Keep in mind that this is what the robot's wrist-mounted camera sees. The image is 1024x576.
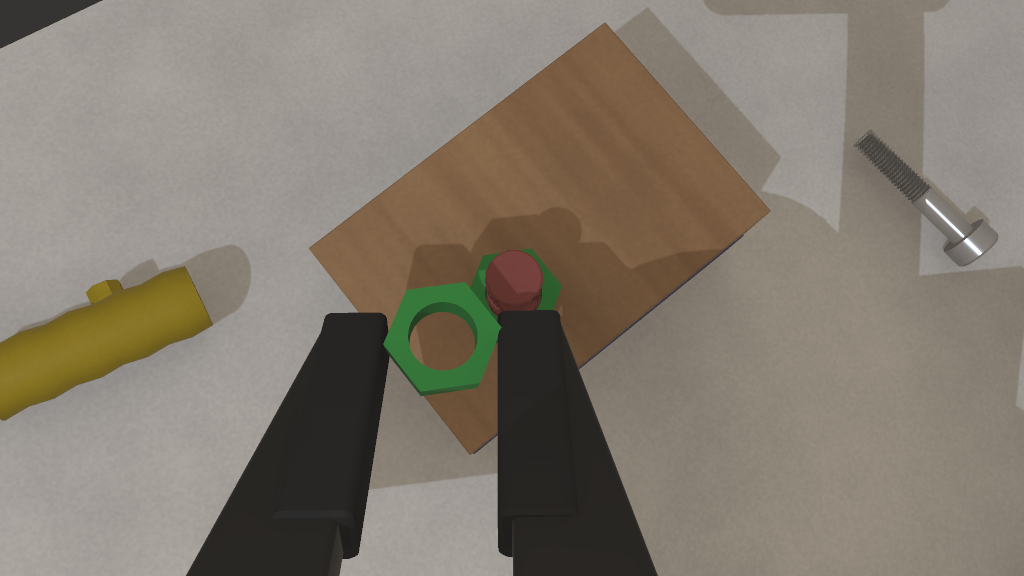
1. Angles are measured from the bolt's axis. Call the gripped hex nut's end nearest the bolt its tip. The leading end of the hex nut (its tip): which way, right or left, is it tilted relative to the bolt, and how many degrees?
Left, 4.9°
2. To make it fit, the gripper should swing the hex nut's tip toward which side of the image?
Right
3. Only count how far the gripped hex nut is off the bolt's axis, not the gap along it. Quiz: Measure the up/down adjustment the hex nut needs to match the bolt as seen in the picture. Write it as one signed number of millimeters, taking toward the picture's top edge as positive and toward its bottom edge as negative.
+9.3 mm
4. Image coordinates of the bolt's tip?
(514, 277)
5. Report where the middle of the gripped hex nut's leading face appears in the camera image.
(442, 344)
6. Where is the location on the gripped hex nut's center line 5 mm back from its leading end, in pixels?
(442, 338)
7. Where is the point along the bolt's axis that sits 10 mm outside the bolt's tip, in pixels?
(514, 262)
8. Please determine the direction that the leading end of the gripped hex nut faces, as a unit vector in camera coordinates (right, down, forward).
[-0.08, 0.21, 0.97]
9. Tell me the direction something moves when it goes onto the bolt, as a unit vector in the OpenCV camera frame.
[0.01, 0.17, 0.99]
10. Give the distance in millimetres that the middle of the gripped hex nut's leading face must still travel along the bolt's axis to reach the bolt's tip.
Unclear when looking along the axis: probably 0 to 12 mm. A look from the side would settle it.
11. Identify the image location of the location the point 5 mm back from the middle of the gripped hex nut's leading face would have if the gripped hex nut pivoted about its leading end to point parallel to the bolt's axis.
(439, 339)
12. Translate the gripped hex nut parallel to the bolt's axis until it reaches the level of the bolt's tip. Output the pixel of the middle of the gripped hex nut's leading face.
(443, 345)
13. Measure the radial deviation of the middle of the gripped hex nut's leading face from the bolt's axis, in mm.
13.3
